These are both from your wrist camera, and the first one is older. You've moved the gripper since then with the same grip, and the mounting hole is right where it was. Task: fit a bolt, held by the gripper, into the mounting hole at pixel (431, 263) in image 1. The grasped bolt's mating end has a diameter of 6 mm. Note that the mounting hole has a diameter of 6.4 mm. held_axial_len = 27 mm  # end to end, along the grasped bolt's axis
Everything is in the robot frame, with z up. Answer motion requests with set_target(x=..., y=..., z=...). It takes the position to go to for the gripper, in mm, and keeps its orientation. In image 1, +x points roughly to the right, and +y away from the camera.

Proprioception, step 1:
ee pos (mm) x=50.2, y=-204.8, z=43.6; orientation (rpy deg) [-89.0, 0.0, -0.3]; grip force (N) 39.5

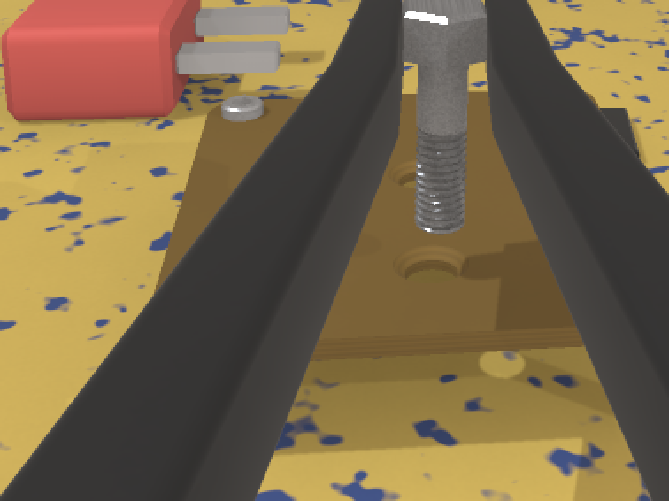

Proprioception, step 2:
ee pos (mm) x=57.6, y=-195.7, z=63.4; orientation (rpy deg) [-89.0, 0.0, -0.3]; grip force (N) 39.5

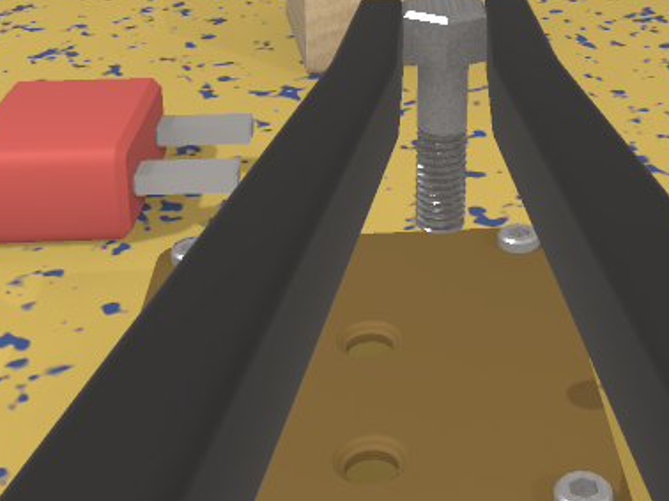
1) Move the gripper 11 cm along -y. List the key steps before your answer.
Now at x=57.6, y=-195.7, z=63.4
Move by x=0.0, y=-110.0, z=0.0
x: 57.6 + 0.0 = 57.6
y: -195.7 - 110.0 = -305.7
z: 63.4 + 0.0 = 63.4
Answer: set_target(x=57.6, y=-305.7, z=63.4)
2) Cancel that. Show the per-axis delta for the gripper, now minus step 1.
x=7.4, y=9.1, z=19.8
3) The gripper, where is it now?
x=57.6, y=-195.7, z=63.4
